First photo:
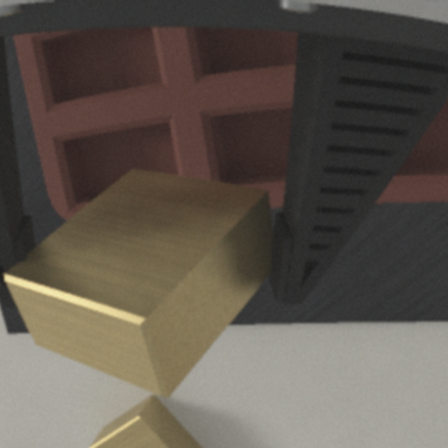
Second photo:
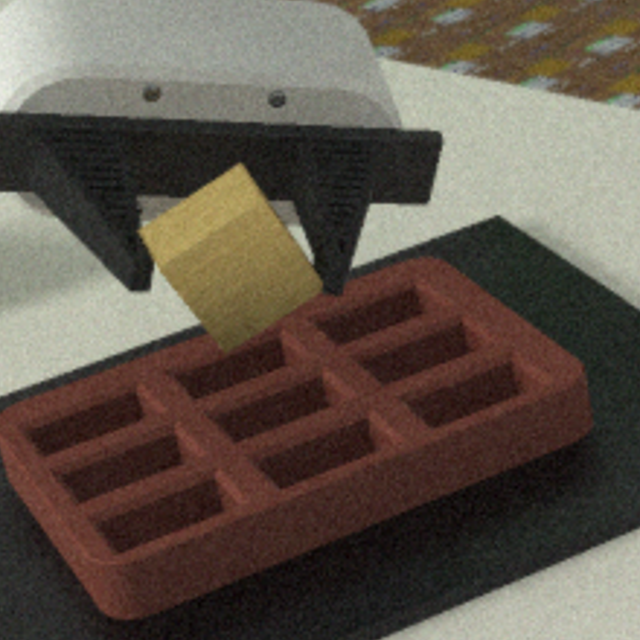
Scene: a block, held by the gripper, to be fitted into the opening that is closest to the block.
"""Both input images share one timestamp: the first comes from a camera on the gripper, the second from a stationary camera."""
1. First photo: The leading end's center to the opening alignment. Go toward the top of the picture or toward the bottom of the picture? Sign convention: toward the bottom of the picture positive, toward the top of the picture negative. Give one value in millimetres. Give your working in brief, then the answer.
Leading end at [204, 213], opening at [275, 146]
Gap along the axis ≈ 51.2 mm
Pushed straight in, it lands at [246, 171]
Its miss has a component of 27.2 px toward the bottom of the picture
Scale that way ≈ 3.49 px/mm
Offset = 27.2 / 3.49 = 7.8 mm
Answer: -7.8
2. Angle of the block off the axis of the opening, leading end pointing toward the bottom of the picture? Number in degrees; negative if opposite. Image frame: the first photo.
-20
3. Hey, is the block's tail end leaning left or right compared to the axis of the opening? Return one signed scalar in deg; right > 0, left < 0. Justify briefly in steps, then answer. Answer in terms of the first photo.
Leading end at [204, 213]
30 mm back along its center line: [112, 303]
If it were straight, that would be at [159, 258]
The difference has a component of 56.0 px left
At about 5.85 px/mm, that's 56.0 / 5.85 = 9.6 mm
Its tail end leans asin(9.6 / 30) = 19° that way, so its leading end points right
Answer: -19
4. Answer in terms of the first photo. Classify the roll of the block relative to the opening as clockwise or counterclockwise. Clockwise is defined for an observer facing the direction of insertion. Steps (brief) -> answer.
Across its leading end, its midline runs from [198, 179] to [210, 244]
Matched to the opening, that would run from [194, 179] to [214, 245]
So it's rolled about 7° clockwise
Answer: Clockwise
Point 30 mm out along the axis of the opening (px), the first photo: [259, 162]
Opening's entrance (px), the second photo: [324, 447]
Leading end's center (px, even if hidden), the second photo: [265, 302]
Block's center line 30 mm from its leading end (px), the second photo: [215, 235]
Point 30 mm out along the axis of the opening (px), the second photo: [302, 352]
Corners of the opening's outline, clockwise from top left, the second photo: [252, 455], [365, 411], [396, 439], [280, 485]
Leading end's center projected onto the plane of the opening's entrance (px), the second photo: [303, 468]
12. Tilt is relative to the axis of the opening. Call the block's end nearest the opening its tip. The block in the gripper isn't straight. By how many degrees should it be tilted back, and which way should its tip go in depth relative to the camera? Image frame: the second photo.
23°, tip toward the camera
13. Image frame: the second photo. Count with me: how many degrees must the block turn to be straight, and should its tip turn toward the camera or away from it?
23 degrees, toward the camera.
